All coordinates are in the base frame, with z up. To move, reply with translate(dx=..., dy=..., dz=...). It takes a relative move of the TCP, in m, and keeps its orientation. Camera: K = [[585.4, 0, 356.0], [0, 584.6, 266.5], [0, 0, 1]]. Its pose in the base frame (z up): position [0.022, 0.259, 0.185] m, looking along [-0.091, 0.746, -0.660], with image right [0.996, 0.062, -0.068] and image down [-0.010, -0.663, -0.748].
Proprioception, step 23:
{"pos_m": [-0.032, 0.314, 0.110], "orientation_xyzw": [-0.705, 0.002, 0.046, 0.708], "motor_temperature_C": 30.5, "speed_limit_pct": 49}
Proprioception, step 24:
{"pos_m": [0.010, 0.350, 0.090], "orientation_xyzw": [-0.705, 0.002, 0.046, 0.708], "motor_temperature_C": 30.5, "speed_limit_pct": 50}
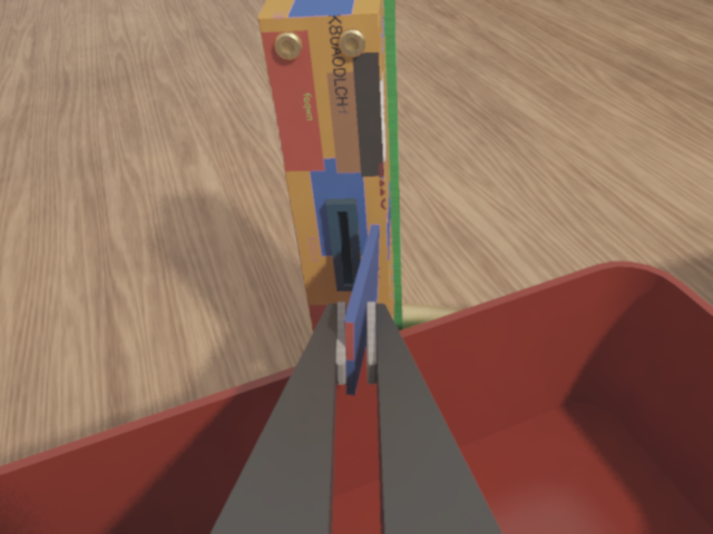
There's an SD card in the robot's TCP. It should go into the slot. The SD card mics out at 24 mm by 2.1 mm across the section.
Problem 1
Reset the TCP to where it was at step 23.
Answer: translate(dx=-0.042, dy=-0.036, dz=0.020)
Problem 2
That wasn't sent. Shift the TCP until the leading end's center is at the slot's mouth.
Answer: translate(dx=-0.008, dy=0.005, dz=0.000)
